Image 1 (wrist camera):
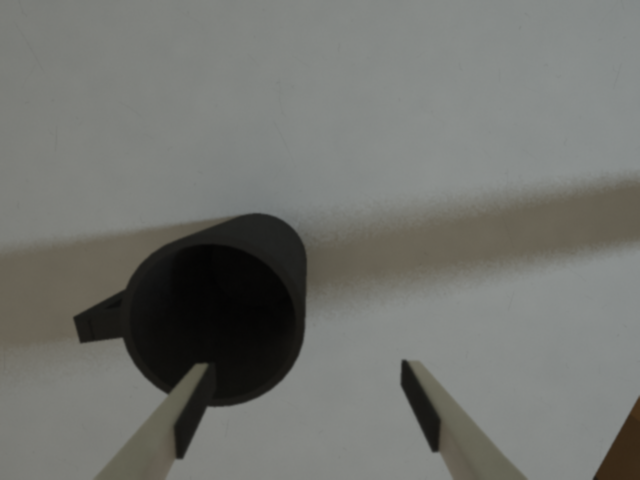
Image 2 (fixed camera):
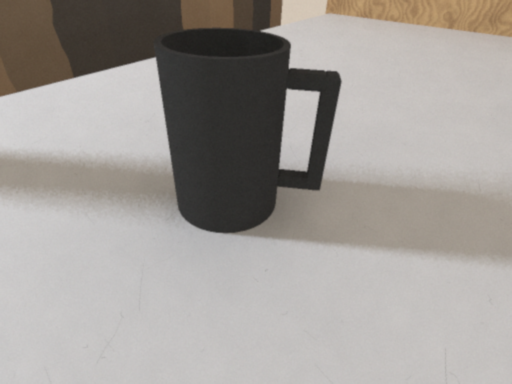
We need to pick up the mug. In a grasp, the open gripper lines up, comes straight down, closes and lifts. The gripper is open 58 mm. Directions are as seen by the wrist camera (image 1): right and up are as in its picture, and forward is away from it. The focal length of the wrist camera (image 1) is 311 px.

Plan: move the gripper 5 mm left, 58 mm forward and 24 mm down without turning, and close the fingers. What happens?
A finger hits the mug on the way in.
